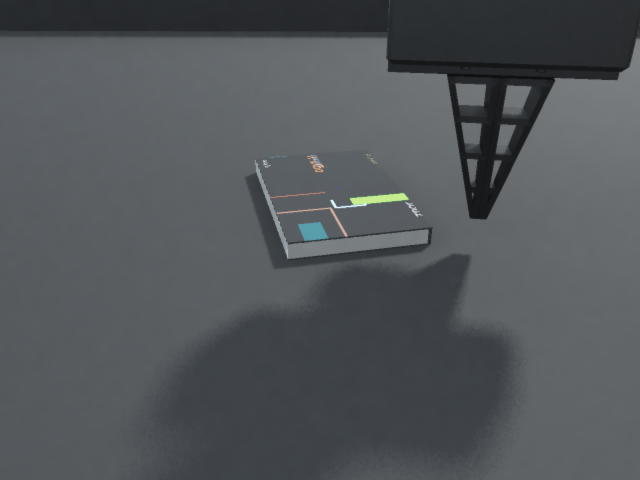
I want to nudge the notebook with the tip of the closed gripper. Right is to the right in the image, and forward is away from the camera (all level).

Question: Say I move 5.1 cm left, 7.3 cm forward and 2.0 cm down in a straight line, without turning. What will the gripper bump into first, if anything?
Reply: The notebook
